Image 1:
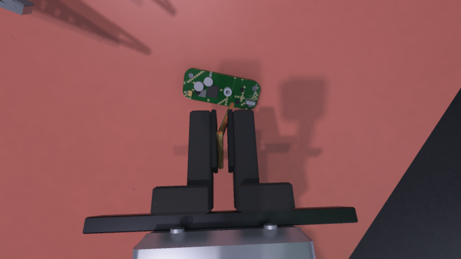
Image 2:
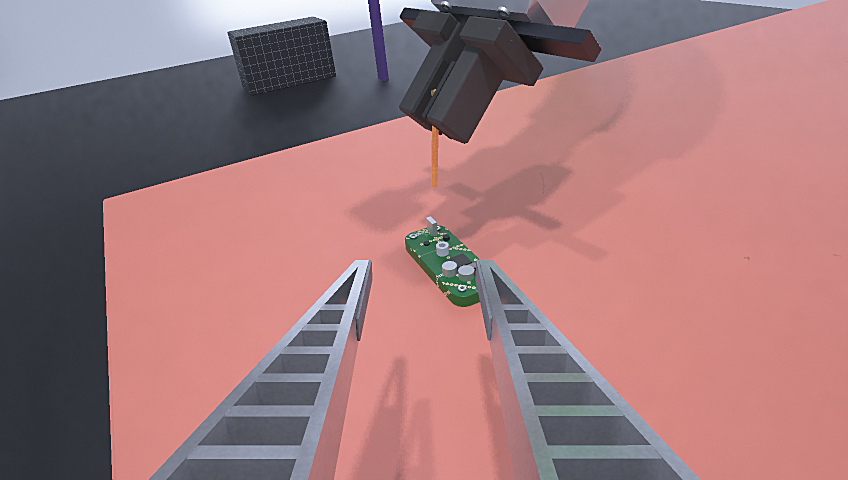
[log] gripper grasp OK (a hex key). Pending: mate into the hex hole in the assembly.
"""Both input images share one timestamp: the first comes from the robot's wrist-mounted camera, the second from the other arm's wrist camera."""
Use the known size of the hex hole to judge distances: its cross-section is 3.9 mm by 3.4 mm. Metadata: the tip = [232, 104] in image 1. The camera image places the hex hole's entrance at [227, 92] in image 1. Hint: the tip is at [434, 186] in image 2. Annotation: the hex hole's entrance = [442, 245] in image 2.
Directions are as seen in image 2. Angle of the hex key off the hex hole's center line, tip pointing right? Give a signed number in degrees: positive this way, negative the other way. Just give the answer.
-5
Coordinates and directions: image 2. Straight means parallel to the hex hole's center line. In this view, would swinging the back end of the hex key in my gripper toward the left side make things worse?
No
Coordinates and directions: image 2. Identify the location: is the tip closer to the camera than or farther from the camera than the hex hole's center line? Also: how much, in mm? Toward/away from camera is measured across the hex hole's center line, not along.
0.9 mm farther
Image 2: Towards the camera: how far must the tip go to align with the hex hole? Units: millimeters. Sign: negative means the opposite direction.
0.9
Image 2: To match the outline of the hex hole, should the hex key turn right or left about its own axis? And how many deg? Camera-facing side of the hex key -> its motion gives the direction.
Unclear from this view: probably between 47 degrees left and 14 degrees right. I'd look again from closer, or from another side.
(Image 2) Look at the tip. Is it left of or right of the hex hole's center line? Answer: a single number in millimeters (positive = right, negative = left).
-1.8
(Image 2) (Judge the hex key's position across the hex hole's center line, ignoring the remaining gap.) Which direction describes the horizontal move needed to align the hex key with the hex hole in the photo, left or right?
Right
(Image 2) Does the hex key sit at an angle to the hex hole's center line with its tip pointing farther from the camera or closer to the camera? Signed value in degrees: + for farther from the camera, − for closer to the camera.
8
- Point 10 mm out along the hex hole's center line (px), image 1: [228, 95]
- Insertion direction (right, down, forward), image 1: [-0.04, -0.43, 0.90]
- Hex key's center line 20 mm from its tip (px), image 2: [434, 150]
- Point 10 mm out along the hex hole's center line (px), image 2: [441, 228]
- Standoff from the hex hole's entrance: 34.1 mm
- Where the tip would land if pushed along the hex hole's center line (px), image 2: [438, 244]
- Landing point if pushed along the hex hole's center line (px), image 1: [229, 91]
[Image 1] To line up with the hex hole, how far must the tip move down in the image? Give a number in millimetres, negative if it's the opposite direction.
0.8
